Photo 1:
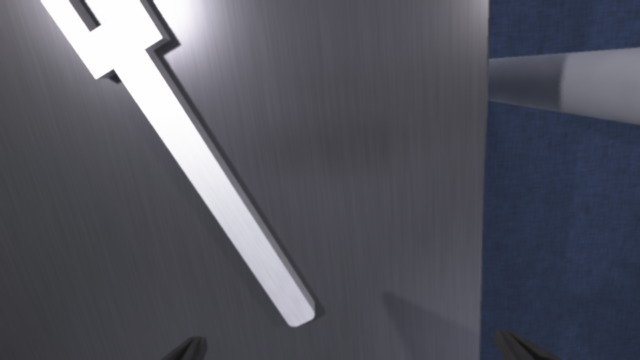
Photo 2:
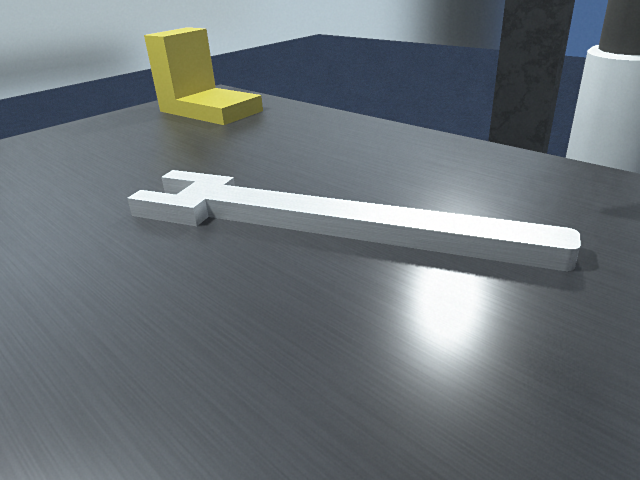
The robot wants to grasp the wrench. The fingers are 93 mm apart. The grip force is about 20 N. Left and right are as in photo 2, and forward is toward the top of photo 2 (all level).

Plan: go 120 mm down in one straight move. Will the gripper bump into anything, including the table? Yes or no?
Yes
